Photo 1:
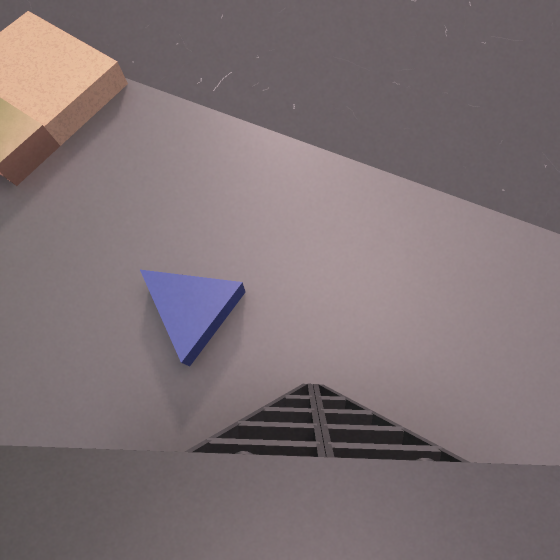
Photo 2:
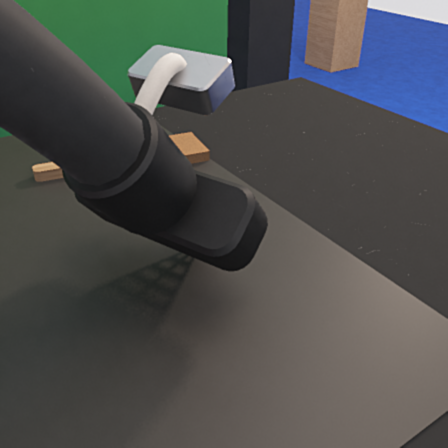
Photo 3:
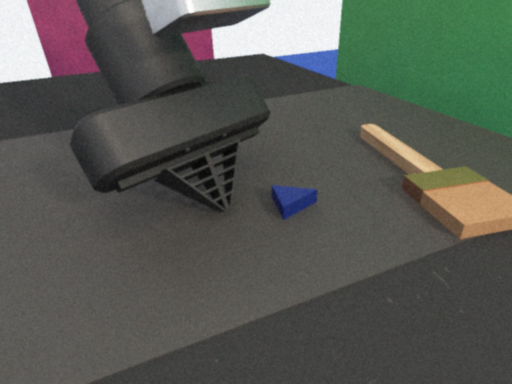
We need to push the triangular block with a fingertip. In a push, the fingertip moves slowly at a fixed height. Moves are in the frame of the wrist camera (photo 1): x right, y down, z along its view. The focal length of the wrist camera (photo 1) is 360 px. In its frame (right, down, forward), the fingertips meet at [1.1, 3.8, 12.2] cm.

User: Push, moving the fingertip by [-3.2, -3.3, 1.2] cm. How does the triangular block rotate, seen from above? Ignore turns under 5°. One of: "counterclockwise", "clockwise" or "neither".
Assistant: counterclockwise
